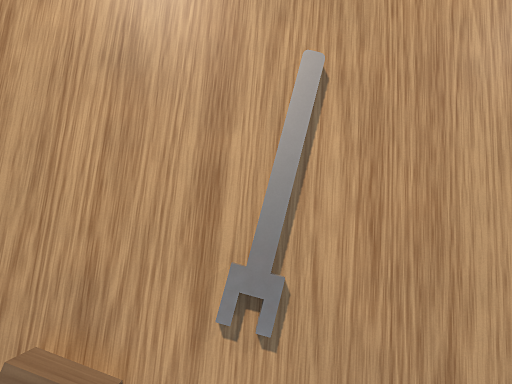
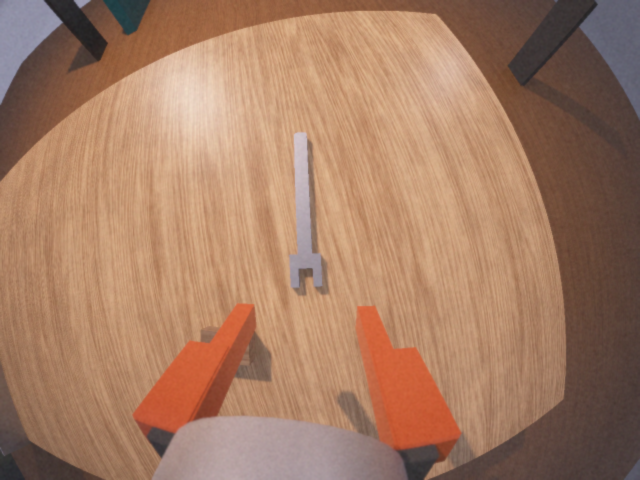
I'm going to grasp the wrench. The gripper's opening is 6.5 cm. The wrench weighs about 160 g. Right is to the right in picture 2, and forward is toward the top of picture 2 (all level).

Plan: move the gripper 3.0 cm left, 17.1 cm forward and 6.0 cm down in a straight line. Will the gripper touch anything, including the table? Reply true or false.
false
